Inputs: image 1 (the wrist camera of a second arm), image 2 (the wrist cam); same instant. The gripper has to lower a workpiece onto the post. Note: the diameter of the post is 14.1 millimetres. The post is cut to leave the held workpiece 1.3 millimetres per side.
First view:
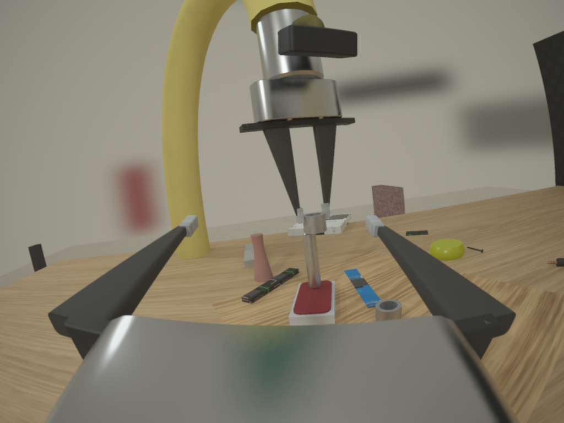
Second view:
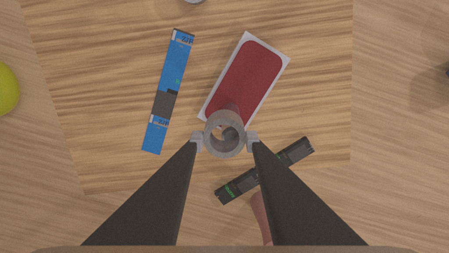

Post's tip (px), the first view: [308, 231]
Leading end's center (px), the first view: [315, 231]
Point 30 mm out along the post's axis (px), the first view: [305, 203]
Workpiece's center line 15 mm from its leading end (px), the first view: [313, 217]
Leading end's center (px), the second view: [224, 128]
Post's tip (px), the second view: [232, 138]
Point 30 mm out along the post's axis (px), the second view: [234, 159]
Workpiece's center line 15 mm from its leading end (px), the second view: [224, 136]
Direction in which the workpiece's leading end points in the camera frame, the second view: [0.00, -0.33, 0.95]
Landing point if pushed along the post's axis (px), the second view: [224, 127]
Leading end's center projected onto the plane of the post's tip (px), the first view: [315, 231]
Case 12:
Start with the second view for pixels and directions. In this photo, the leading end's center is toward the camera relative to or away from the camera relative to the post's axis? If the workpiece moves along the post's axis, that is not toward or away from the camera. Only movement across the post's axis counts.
Toward
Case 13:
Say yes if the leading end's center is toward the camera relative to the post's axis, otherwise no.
Yes
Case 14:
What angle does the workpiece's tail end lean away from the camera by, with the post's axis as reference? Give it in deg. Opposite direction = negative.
0
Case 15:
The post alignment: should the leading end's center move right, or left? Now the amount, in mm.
Right, 4.7 mm
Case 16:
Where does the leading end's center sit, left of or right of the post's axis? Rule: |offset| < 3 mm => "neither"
Left
